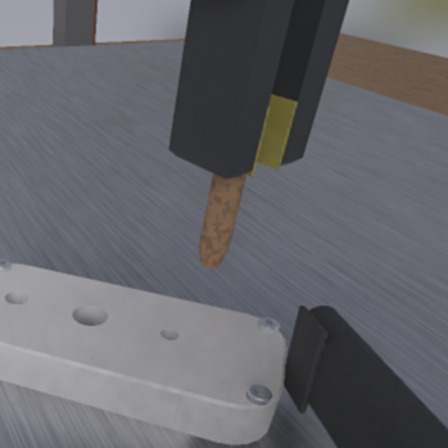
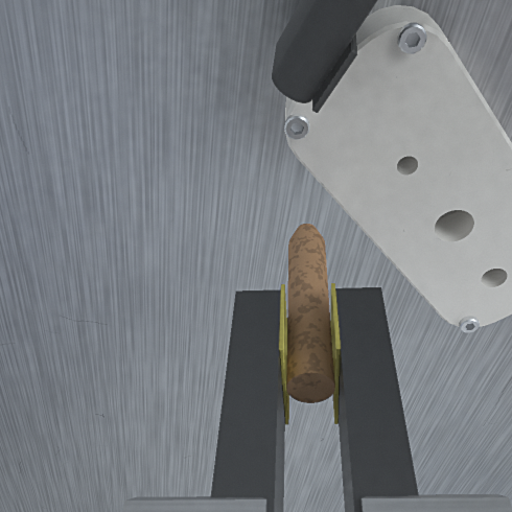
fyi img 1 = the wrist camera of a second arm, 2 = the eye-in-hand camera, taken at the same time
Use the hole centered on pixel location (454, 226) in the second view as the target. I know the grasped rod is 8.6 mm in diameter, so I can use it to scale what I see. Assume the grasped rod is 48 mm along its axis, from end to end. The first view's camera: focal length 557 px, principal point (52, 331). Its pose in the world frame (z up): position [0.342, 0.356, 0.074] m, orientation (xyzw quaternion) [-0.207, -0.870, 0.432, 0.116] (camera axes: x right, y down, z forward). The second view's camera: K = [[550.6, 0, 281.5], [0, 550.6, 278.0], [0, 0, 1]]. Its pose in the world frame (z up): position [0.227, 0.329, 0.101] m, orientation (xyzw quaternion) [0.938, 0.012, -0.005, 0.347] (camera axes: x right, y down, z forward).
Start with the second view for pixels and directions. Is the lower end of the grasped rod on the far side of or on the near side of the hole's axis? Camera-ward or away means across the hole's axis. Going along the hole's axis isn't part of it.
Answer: near side
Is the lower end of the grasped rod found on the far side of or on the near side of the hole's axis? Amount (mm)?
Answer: near side, 14.6 mm
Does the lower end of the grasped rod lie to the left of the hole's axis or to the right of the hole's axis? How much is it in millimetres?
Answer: left, 35.9 mm
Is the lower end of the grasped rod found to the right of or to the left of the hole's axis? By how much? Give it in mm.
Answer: left, 35.9 mm
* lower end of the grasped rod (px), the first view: (209, 264)
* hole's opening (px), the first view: (90, 315)
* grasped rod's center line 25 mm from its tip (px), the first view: (227, 183)
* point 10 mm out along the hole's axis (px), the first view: (92, 285)
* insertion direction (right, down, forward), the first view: [-0.02, 0.80, 0.60]
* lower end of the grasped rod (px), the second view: (306, 232)
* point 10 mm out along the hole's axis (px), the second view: (463, 249)
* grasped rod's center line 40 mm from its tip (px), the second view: (309, 356)
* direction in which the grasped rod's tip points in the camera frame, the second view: [0.02, -0.65, 0.76]
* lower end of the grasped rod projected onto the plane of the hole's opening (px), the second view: (306, 211)
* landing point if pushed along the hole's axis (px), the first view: (204, 289)
